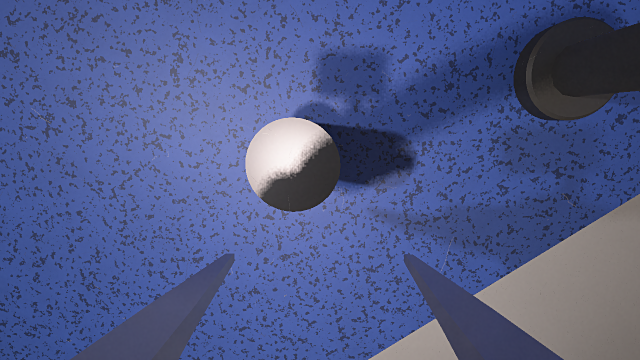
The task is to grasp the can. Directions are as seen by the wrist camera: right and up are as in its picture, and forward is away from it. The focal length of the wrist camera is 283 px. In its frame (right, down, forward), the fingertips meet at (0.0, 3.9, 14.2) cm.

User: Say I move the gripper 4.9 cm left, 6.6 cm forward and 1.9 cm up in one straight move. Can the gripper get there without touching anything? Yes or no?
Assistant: Yes

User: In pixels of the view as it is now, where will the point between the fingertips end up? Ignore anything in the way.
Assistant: (252, 207)
